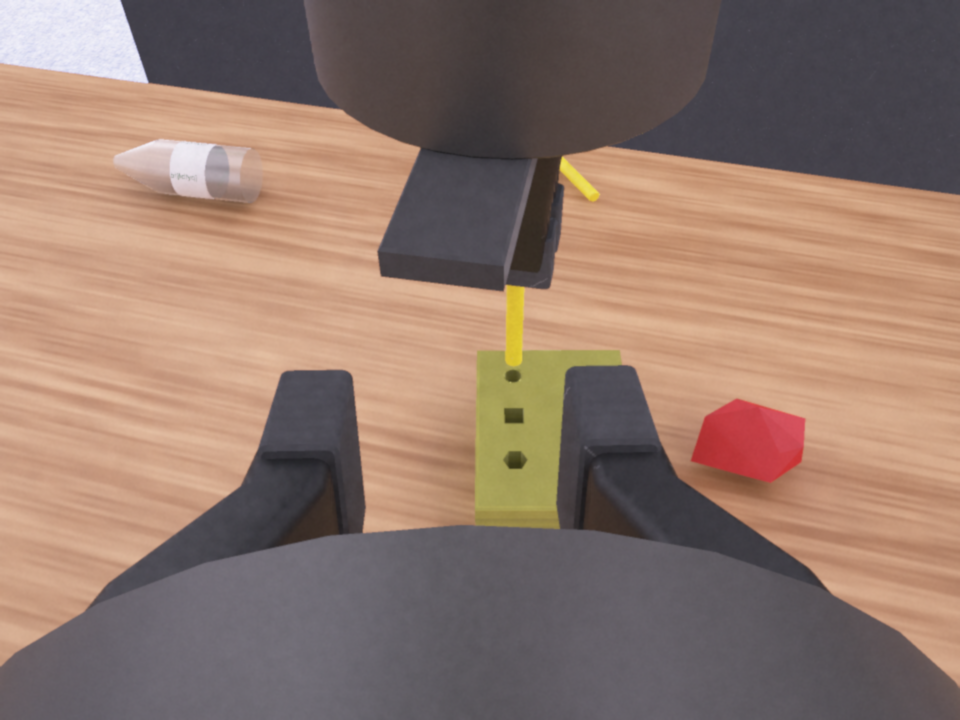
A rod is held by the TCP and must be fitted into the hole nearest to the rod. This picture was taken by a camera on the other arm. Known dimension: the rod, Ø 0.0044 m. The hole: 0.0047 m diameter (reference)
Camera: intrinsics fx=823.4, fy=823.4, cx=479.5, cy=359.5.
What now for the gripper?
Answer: It's lined up and straight, so guide it straight in.

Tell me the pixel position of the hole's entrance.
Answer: (513, 374)

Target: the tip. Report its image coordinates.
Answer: (513, 360)

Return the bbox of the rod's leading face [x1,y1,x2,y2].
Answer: [505, 355, 521, 367]

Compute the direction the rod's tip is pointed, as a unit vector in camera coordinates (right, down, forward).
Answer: [0.01, 0.67, 0.75]

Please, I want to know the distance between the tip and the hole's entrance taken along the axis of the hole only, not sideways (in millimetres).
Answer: 6 mm

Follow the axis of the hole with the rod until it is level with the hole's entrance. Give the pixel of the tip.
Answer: (513, 375)

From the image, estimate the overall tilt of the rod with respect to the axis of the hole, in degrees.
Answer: 0 degrees
